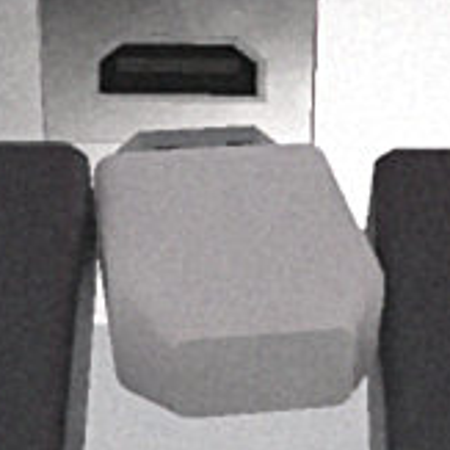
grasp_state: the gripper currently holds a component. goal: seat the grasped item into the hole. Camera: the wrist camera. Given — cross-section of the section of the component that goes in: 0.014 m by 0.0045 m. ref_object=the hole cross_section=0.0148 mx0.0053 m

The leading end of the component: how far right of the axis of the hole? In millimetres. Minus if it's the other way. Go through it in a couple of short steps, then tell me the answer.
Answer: Tip at (196, 151), hole at (178, 69)
Gap along the axis ≈ 13.3 mm
Pushed straight in, it lands at (201, 83)
Its miss has a component of 24.3 px right
Scale that way ≈ 10.86 px/mm
Offset = 24.3 / 10.86 = 2.2 mm
Answer: 2.2

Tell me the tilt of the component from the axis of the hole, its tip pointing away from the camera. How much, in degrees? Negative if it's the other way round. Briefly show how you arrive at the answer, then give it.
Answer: Tip at (196, 151)
30 mm back along its center line: (252, 336)
If it were straight, that would be at (181, 357)
The difference has a component of 23.5 px toward the camera
At about 12.08 px/mm, that's 23.5 / 12.08 = 1.9 mm
Its tail end leans asin(1.9 / 30) = 4° that way, so its tip points away from the camera
Answer: 4

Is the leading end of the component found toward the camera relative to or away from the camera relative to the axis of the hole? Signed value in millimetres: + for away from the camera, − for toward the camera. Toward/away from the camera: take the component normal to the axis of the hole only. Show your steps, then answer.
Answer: Tip at (196, 151), hole at (178, 69)
Gap along the axis ≈ 13.3 mm
Pushed straight in, it lands at (201, 83)
Its miss has a component of 11.8 px away from the camera
Scale that way ≈ 9.84 px/mm
Offset = 11.8 / 9.84 = 1.2 mm
Answer: 1.2

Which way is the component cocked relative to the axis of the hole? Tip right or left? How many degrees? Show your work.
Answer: Tip at (196, 151)
30 mm back along its center line: (252, 336)
If it were straight, that would be at (181, 357)
The difference has a component of 68.2 px right
At about 14.71 px/mm, that's 68.2 / 14.71 = 4.6 mm
Its tail end leans asin(4.6 / 30) = 9° that way, so its tip points left
Answer: left, 9 degrees
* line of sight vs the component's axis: 26 degrees
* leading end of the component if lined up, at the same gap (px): (171, 136)
